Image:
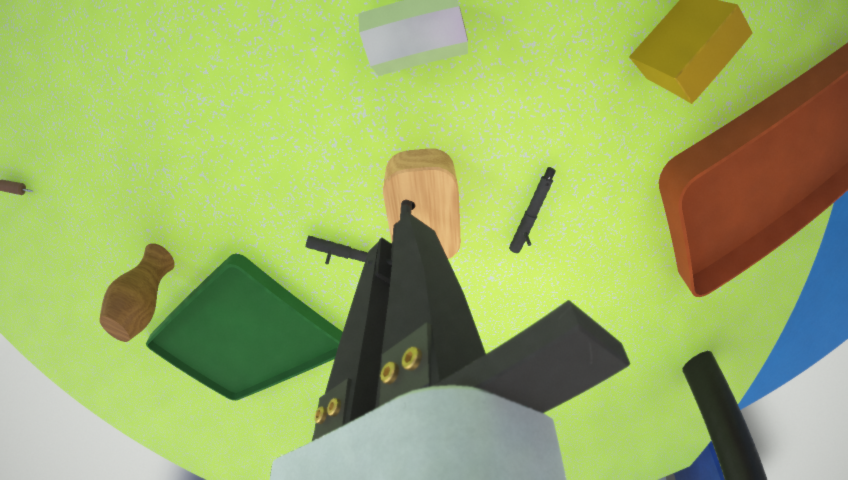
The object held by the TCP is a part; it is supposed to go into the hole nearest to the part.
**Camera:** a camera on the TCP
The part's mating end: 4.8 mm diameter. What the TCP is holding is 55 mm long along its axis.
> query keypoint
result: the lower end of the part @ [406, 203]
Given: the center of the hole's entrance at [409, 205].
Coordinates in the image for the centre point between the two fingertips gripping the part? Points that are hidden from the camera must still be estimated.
[400, 239]
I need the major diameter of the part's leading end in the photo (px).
10
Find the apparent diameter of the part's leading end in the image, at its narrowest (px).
9
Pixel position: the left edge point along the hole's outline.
[403, 205]
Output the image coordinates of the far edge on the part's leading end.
[406, 208]
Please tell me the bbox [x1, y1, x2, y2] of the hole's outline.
[403, 200, 415, 210]
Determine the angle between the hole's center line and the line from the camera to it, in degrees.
33
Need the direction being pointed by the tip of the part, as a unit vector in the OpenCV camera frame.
[0.00, -0.63, 0.78]
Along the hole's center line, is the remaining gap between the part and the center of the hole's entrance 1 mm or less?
yes
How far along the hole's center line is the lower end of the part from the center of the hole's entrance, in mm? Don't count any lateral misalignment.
0.2 mm
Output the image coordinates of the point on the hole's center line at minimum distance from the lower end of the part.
[409, 205]
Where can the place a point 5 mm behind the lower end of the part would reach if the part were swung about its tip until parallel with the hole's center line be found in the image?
[406, 209]
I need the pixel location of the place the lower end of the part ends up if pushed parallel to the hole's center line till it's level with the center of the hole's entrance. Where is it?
[406, 203]
